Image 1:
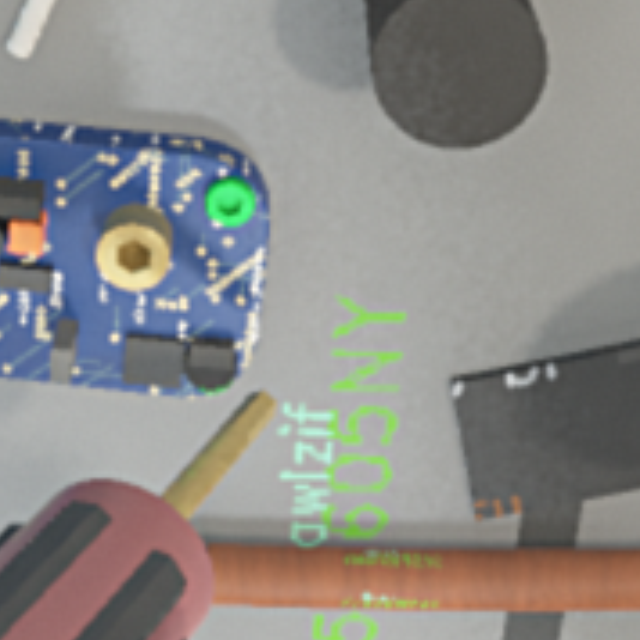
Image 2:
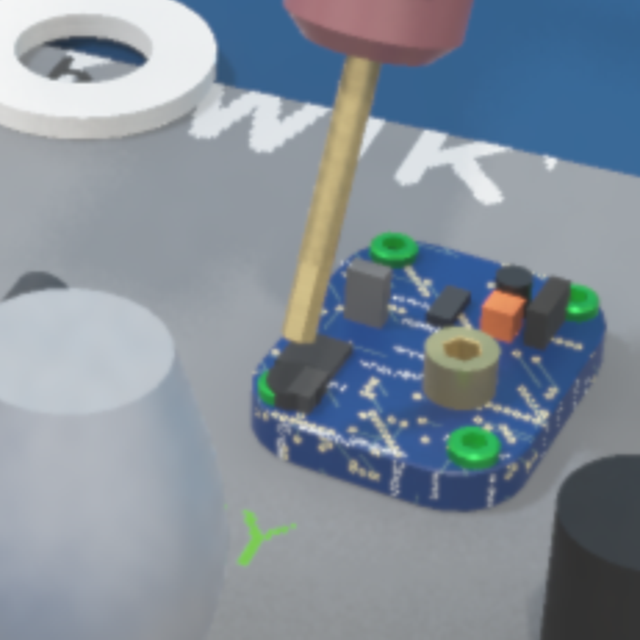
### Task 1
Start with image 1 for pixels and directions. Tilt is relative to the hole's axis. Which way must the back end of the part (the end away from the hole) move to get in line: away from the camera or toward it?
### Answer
Away from the camera
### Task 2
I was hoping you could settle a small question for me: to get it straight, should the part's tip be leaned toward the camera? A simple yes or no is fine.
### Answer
Yes
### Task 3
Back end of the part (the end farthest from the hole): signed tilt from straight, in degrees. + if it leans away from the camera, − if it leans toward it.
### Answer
-2°
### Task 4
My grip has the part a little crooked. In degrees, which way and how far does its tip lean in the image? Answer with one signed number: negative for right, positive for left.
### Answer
-21°
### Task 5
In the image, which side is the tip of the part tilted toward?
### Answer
Right
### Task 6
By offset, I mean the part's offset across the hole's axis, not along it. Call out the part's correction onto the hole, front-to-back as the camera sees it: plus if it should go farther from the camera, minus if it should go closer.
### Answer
-14.3 mm
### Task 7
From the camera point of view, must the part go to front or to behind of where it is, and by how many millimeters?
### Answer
To front, 14.3 mm
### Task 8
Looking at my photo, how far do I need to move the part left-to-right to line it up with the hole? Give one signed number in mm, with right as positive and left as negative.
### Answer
-18.6 mm
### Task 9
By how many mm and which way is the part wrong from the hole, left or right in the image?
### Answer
18.6 mm right
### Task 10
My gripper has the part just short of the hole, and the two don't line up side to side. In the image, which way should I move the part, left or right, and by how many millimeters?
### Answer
Left, 18.6 mm
